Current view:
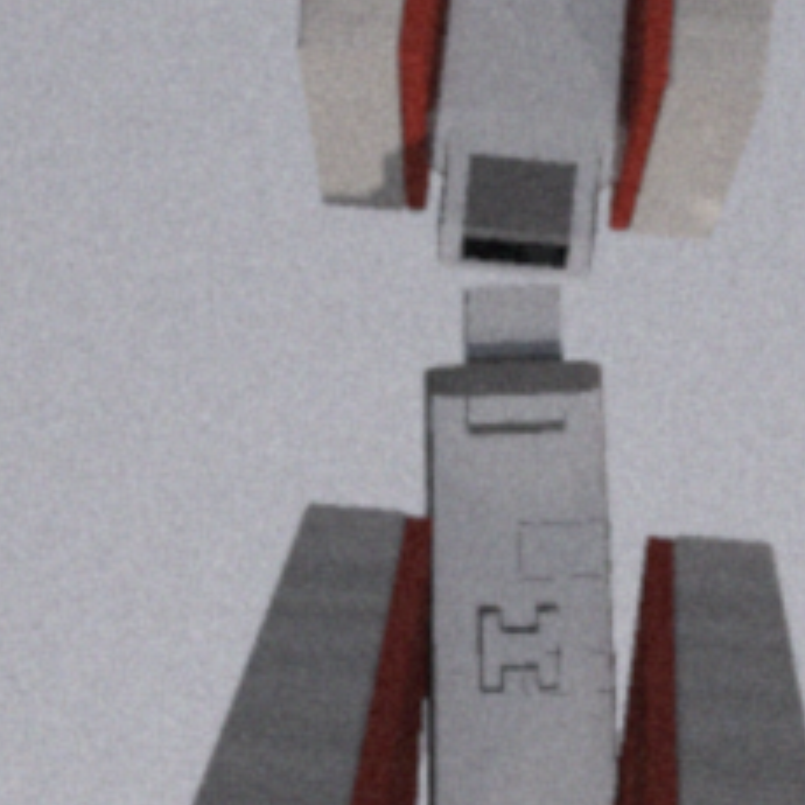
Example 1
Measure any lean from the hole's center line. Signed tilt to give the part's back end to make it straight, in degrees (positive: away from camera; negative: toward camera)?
-3°
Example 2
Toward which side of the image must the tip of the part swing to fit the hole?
Right
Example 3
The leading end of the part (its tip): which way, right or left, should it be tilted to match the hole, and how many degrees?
Right, 7°
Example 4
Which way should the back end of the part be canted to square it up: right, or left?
It should be canted left.
